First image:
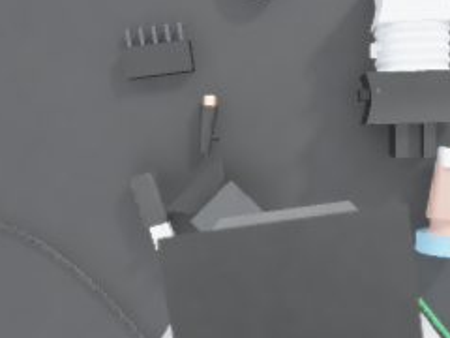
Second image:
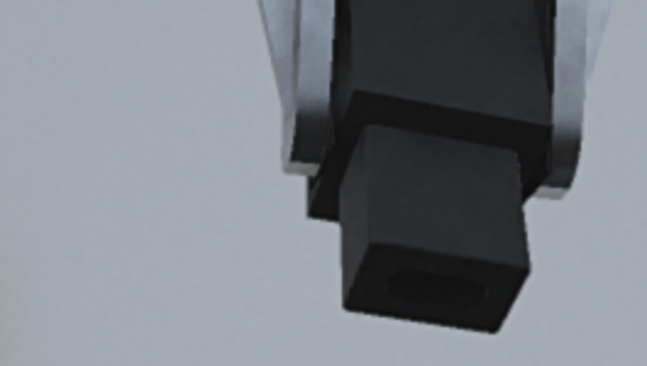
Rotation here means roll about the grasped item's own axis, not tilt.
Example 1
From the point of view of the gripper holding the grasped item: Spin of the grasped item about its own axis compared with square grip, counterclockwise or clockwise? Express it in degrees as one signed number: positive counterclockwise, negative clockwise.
+5.6
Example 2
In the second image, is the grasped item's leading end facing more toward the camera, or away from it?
Toward
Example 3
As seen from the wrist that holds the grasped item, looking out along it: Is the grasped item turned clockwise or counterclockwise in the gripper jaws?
Counterclockwise
